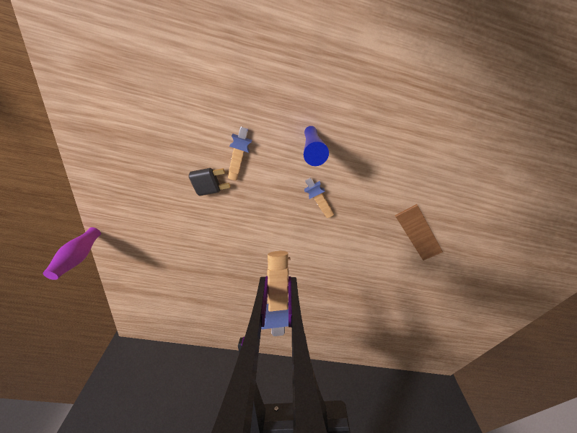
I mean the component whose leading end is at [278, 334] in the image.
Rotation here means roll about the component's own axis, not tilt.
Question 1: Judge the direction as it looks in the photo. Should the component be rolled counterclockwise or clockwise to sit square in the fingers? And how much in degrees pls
Clockwise, 9 degrees
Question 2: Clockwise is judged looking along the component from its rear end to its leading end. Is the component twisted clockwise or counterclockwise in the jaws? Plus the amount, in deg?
Counterclockwise, 9 degrees
